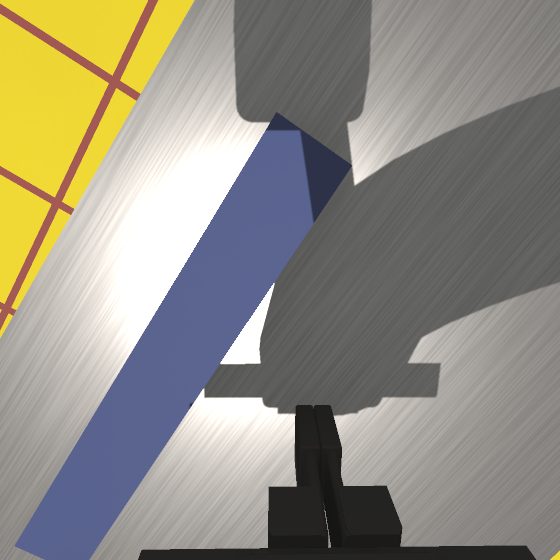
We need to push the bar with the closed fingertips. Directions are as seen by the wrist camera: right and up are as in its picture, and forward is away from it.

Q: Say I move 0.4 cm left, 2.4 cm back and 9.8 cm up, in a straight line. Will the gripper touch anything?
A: Yes
